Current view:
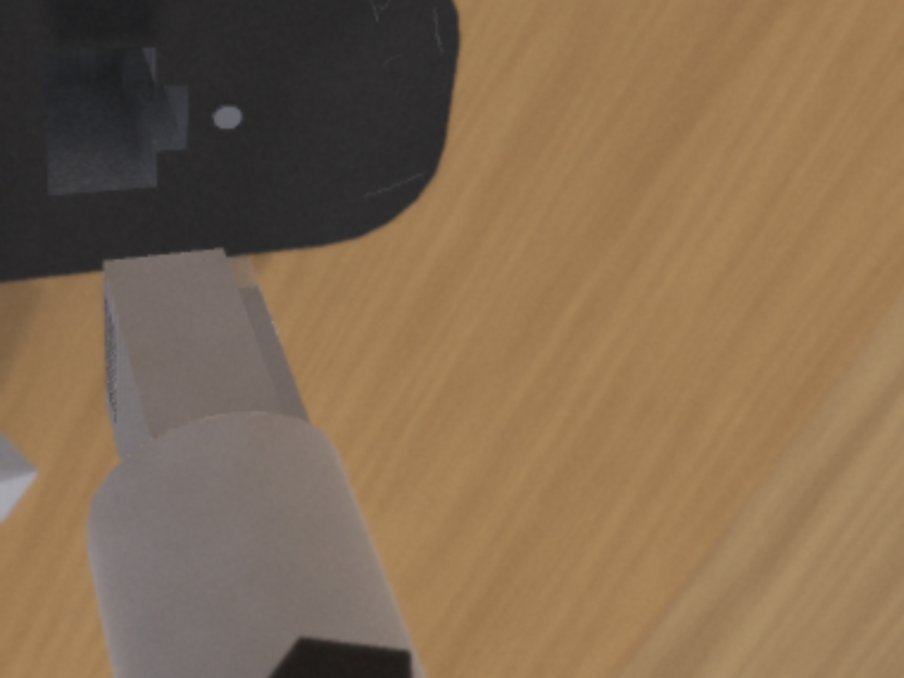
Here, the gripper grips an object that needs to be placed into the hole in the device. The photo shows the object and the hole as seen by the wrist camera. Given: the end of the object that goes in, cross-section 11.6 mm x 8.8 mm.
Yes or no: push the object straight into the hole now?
Yes. It's lined up and straight, so slide it straight in.
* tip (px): (163, 325)
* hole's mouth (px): (101, 122)
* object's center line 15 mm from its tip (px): (216, 503)
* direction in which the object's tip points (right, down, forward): [-0.48, -0.60, 0.64]
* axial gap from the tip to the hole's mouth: 2.30 cm
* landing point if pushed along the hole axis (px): (101, 121)
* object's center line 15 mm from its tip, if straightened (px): (216, 503)
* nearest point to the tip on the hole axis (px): (163, 326)
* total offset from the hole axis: 0.01 cm
